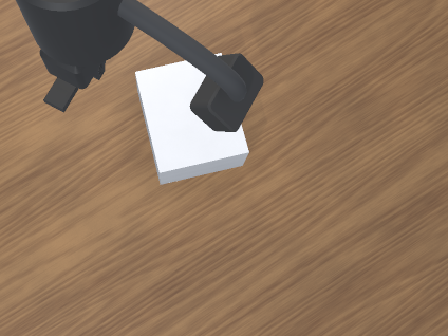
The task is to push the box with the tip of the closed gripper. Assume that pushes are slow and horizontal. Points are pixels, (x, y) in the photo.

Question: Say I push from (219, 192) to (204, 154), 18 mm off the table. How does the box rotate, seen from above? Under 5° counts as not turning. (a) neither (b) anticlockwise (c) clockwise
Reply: a
